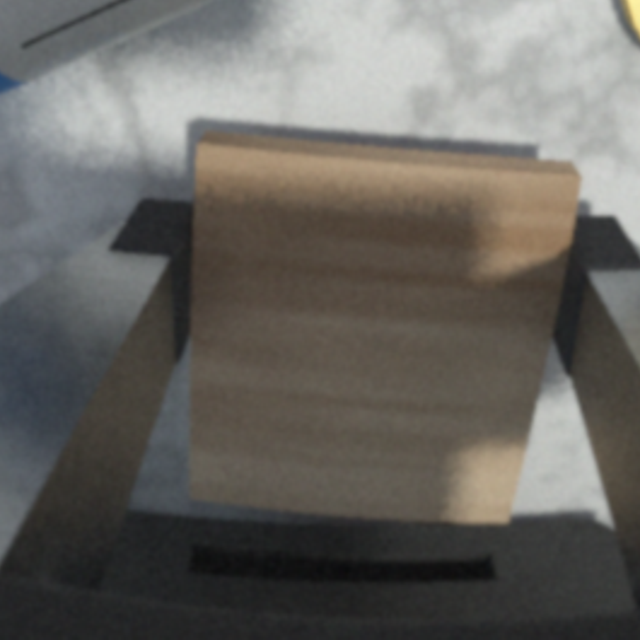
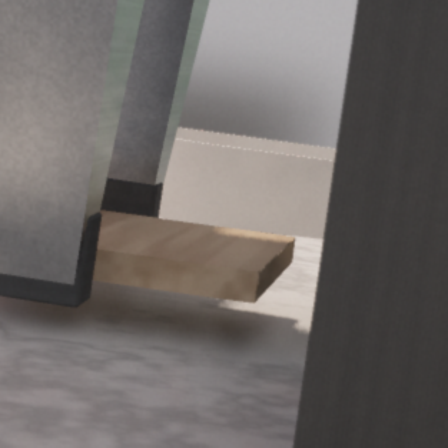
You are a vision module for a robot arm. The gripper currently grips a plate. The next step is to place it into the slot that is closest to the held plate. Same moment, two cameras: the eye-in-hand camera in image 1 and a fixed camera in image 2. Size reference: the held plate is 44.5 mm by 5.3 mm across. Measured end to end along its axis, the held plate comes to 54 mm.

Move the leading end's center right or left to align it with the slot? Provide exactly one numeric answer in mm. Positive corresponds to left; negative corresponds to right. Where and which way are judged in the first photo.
0

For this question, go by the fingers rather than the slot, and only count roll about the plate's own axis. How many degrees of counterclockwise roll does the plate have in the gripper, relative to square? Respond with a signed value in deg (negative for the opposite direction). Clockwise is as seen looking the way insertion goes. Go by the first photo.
0

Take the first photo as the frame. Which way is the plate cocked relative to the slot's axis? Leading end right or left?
left

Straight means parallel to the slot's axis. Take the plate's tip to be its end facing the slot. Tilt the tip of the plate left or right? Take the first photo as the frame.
Right

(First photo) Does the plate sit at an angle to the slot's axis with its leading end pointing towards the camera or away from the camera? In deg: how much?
towards, 1°

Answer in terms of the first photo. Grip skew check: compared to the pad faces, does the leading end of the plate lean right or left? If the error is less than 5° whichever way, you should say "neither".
neither

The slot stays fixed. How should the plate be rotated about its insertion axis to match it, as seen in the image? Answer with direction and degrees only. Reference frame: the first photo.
counterclockwise 2 degrees
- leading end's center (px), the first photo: (349, 505)
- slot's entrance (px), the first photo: (343, 567)
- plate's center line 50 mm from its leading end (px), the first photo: (387, 185)
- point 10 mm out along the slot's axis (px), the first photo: (346, 522)
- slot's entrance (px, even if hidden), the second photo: (350, 277)
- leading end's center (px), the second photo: (277, 267)
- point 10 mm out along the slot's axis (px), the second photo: (296, 269)
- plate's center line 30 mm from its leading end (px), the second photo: (119, 244)
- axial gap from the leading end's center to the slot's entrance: 13 mm
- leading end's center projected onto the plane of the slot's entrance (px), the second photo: (350, 278)
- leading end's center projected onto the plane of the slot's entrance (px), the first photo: (345, 566)
